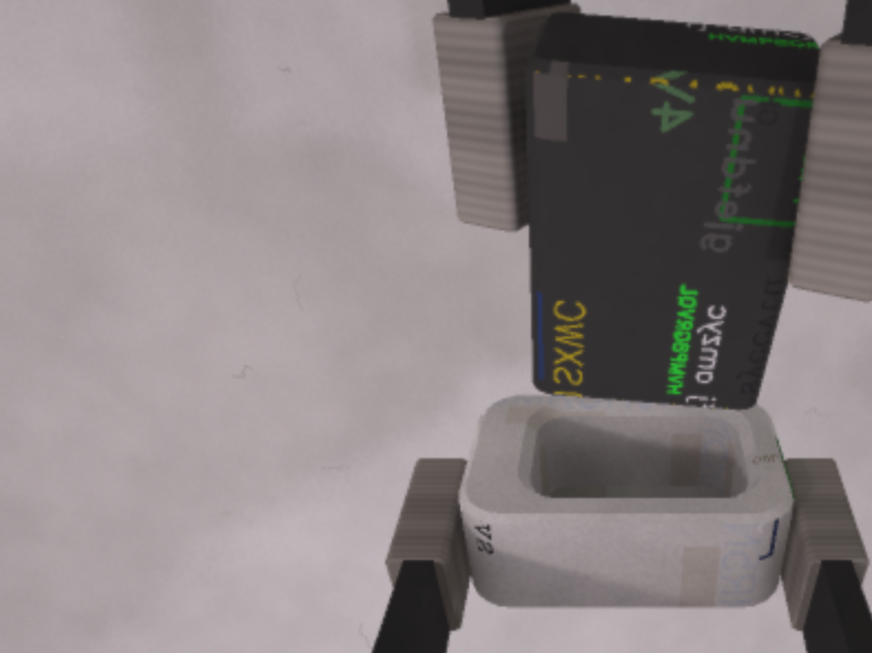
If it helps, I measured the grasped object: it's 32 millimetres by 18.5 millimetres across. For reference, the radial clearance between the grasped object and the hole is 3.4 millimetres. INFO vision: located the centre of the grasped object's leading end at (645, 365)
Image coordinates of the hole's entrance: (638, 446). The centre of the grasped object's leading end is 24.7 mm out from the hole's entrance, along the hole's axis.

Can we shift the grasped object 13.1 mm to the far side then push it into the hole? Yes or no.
No. Swing the grasped object's rear end 3.9° left and 9.1° to the far side, pivoting on its leading end. Twist it 2.9° counterclockwise, as seen from its rear end. Then make that move, and slide it straight in.
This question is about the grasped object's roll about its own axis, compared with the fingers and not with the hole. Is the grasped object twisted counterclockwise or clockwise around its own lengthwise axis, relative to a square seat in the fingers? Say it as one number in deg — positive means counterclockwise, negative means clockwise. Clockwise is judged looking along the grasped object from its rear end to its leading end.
24.1
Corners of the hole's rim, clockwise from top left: (538, 407), (735, 407), (755, 490), (525, 490)
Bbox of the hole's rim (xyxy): [525, 407, 755, 490]
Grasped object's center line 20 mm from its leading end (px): (659, 246)
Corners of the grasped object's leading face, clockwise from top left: (552, 323), (742, 339), (750, 411), (538, 393)
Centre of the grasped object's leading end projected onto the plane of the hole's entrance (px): (642, 492)
